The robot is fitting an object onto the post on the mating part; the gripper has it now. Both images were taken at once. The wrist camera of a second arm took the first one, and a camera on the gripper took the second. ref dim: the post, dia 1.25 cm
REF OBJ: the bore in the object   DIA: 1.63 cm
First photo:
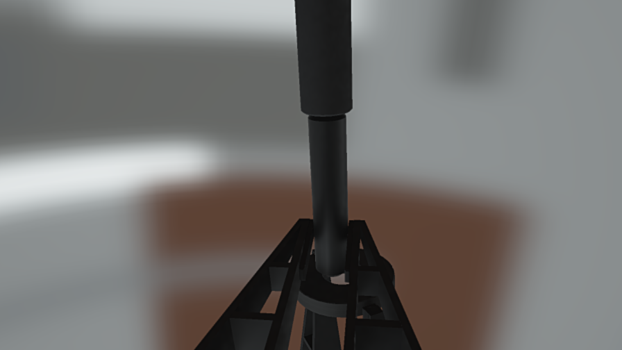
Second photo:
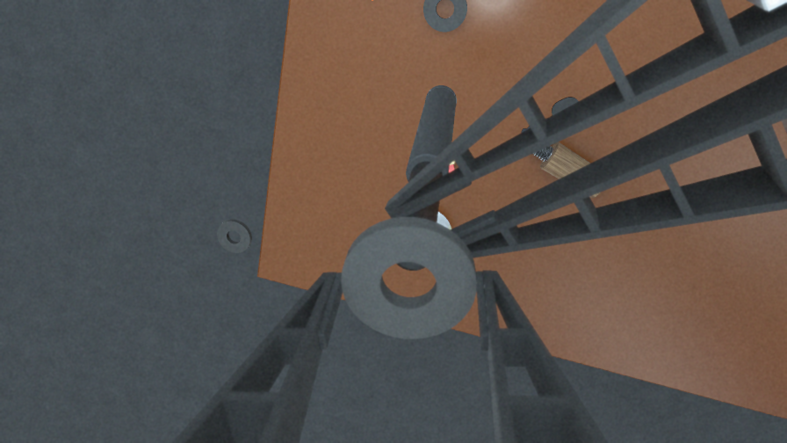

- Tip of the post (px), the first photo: (332, 270)
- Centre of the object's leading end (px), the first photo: (343, 272)
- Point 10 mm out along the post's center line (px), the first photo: (333, 292)
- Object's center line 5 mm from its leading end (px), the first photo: (343, 283)
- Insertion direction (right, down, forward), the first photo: [-0.05, -0.93, -0.37]
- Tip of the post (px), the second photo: (411, 256)
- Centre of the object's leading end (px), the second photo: (409, 274)
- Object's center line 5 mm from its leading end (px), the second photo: (408, 284)
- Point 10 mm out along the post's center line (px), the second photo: (407, 275)
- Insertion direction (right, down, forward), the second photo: [0.13, -0.47, 0.87]
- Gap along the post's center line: 2.5 mm
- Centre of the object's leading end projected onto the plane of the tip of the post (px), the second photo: (410, 269)
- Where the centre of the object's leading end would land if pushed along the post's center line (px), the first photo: (342, 266)
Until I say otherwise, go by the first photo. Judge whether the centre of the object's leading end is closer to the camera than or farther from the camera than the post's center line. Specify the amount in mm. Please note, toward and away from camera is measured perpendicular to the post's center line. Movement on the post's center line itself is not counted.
2.4 mm farther
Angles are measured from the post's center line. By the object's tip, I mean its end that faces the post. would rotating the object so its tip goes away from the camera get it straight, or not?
no
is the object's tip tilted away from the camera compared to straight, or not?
yes
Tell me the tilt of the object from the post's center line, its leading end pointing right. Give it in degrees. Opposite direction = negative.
-1
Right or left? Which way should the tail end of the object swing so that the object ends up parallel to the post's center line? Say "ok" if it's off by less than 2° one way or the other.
ok
